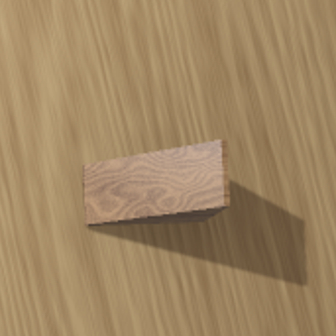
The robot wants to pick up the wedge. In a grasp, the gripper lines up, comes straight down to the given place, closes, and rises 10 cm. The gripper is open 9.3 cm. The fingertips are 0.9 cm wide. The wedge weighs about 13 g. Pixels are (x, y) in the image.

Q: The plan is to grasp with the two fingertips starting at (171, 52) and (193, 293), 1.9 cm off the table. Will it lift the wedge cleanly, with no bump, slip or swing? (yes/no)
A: yes
